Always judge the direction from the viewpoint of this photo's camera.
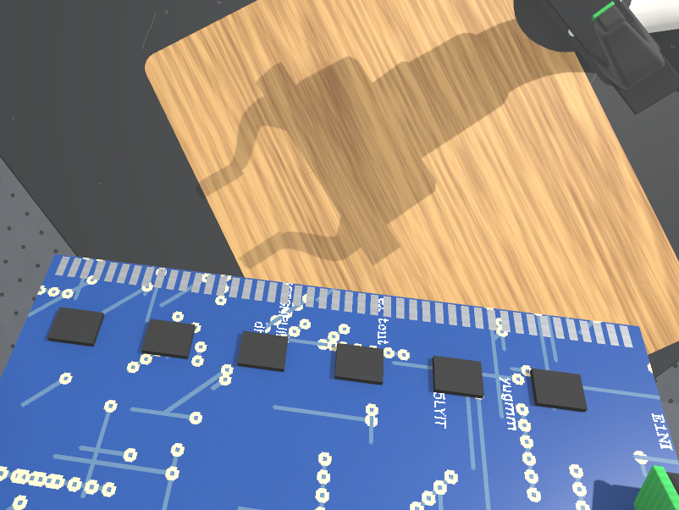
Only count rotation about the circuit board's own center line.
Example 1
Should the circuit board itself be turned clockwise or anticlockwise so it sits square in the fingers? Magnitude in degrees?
Anticlockwise, 1°
